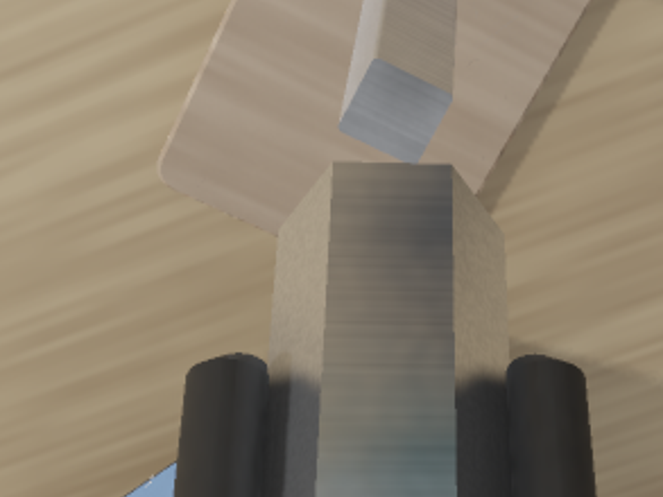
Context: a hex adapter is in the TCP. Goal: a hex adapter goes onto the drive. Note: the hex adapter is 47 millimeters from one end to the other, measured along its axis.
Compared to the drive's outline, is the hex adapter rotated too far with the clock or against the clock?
against

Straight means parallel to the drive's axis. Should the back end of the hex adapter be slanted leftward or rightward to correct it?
It should be slanted leftward.

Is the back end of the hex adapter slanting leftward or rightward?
It slants rightward.

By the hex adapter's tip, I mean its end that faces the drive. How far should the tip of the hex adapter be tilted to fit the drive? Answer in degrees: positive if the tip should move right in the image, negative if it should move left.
+4.1°

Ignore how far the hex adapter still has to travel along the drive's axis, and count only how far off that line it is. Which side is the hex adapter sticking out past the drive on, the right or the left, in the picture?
right

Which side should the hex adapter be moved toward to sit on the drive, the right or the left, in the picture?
left

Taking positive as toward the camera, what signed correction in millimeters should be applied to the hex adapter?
+3.3 mm

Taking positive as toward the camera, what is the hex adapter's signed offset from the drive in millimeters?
-3.3 mm

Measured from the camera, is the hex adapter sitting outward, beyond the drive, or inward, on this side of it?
Outward

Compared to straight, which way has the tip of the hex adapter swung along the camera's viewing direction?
Toward the camera
